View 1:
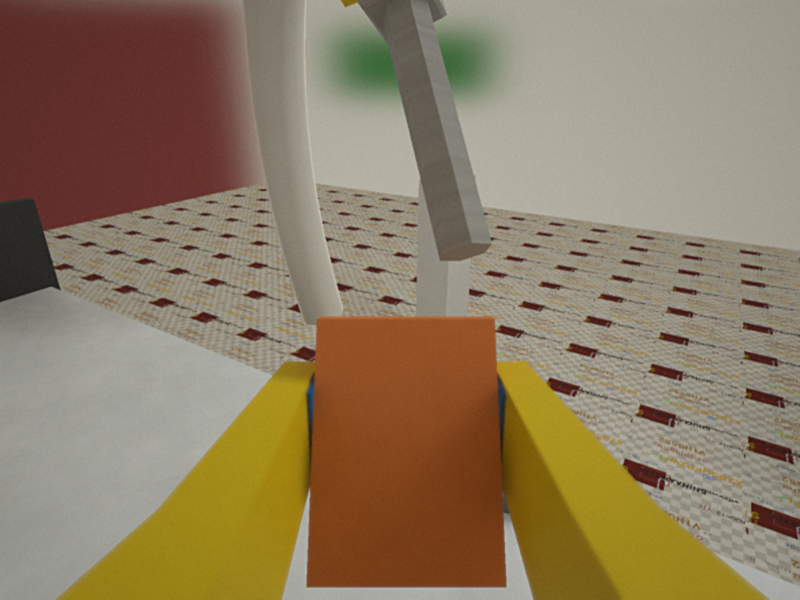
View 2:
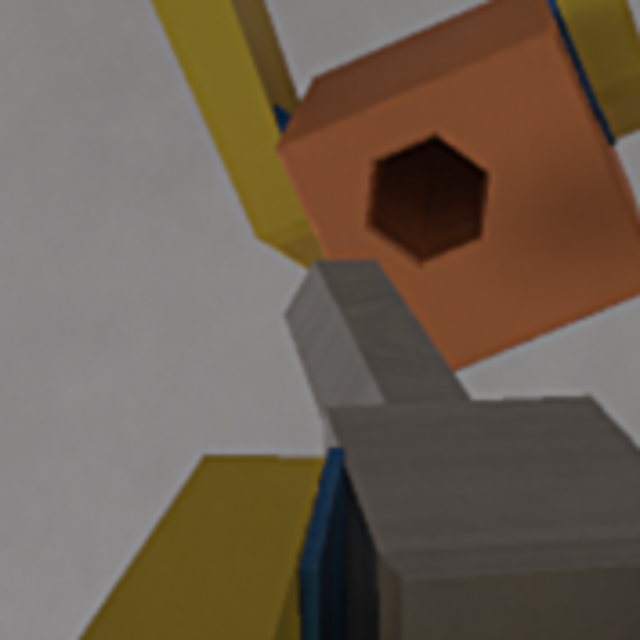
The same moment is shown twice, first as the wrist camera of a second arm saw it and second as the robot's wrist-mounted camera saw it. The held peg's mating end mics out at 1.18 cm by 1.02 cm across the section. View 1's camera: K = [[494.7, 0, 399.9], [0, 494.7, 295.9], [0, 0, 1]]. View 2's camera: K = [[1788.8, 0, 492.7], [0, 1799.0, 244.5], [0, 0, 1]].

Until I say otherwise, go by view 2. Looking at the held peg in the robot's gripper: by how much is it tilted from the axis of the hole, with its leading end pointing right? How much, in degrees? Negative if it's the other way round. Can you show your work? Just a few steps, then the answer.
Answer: Leading end at x=345, y=312
50 mm back along its center line: x=427, y=470
If it were straight, that would be at x=289, y=532
The difference has a component of 122.8 px right
At about 14.62 px/mm, that's 122.8 / 14.62 = 8.4 mm
Its rear end leans asin(8.4 / 50) = 10° that way, so its leading end points left
So: -10

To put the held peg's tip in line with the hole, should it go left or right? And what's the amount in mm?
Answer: 6.0 mm right

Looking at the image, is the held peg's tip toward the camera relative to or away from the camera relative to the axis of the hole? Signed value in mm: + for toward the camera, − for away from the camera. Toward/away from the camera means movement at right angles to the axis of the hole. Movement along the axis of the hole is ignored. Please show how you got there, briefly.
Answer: View 2: leading end at x=345, y=312, hole at x=429, y=200
View 1: leading end at x=465, y=252, hole at x=421, y=326
Let g be the gap along the axis, d the offset away from view 2's camera, and s the offset to the right in view 2
s ≈ -6.0 mm
In view 2 it looks 11.6 mm out along the axis: 0.24 g + 0.97 d + 0.07 s = 11.6
In view 1 it looks 15.6 mm out along the axis: 0.99 g - 0.14 d - 0.09 s = 15.6
Solving: g = 16.4 mm, d = 8.3 mm
So: -8.3

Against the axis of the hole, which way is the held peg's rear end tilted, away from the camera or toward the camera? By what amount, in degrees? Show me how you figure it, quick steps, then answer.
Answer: Leading end at x=345, y=312
50 mm back along its center line: x=427, y=470
If it were straight, that would be at x=289, y=532
The difference has a component of 81.1 px toward the camera
At about 13.6 px/mm, that's 81.1 / 13.6 = 6.0 mm
Its rear end leans asin(6.0 / 50) = 7° that way, so its leading end points away from the camera
So: 7 degrees toward
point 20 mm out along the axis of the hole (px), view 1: x=420, y=231
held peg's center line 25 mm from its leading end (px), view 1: x=439, y=148
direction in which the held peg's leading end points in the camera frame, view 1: [0.21, 0.95, -0.22]
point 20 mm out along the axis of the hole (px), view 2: x=422, y=252
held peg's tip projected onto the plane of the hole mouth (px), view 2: x=357, y=265
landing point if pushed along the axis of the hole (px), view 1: x=467, y=329
